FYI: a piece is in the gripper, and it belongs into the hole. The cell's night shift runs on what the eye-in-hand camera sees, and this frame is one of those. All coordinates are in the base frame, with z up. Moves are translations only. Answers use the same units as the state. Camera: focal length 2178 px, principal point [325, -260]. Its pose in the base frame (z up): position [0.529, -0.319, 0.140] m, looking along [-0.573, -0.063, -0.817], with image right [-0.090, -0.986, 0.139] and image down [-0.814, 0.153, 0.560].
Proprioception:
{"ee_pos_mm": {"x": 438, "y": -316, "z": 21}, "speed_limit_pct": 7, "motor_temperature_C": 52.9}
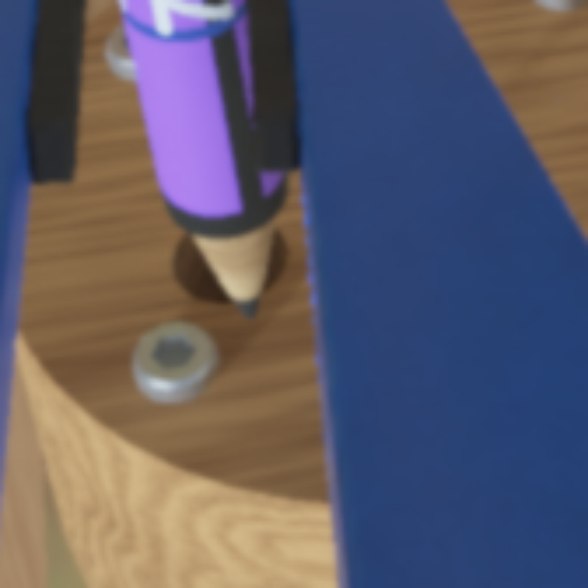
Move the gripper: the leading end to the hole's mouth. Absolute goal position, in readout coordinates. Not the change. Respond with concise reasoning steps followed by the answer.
Now at {"x": 438, "y": -316, "z": 21}
Move by {"x": -6, "y": 1, "z": -12}
x: 438 - 6 = 432
y: -316 + 1 = -315
z: 21 - 12 = 9
So: {"x": 432, "y": -315, "z": 9}
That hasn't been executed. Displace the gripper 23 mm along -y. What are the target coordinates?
{"x": 438, "y": -339, "z": 21}
